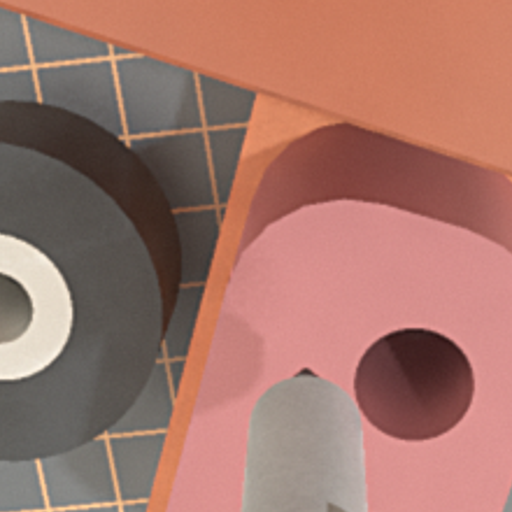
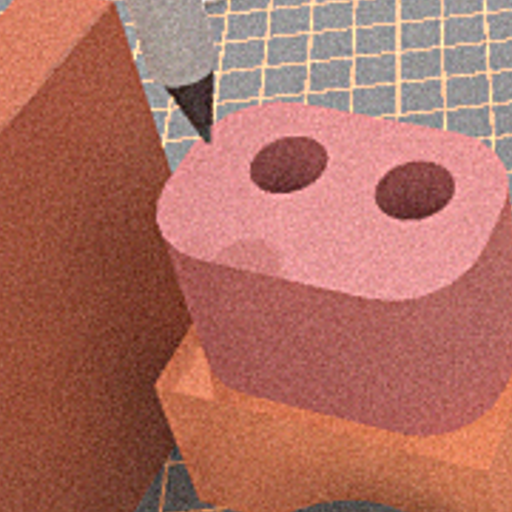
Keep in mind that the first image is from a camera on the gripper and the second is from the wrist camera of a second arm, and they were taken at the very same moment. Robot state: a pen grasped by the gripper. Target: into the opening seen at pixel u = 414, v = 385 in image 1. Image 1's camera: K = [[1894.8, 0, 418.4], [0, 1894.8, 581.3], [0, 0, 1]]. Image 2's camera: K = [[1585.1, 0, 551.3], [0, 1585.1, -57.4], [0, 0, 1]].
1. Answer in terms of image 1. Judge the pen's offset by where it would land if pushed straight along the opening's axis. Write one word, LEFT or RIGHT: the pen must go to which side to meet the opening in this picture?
RIGHT

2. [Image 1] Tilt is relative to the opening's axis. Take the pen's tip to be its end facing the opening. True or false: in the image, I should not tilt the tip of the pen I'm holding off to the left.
True

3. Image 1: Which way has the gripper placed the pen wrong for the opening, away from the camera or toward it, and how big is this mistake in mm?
Toward the camera, 6.2 mm.

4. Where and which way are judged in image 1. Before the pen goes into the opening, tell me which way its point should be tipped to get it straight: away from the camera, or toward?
Toward

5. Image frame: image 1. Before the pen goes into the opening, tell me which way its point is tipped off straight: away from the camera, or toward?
Away

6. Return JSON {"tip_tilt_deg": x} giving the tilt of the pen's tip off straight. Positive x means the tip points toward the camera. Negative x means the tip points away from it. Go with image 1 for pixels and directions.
{"tip_tilt_deg": -2}
